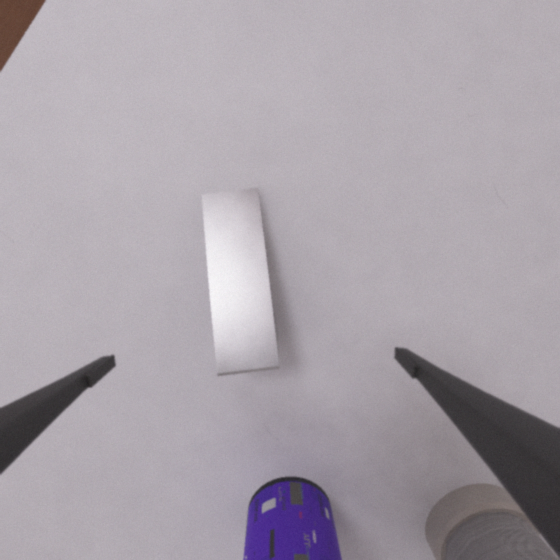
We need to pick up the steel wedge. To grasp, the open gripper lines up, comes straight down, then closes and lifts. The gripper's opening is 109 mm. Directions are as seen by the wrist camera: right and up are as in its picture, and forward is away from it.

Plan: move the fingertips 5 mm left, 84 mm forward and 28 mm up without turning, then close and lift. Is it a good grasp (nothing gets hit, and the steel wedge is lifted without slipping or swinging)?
Yes.

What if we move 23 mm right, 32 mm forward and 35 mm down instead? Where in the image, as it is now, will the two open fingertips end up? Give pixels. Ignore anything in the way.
[198, 411] and [414, 404]
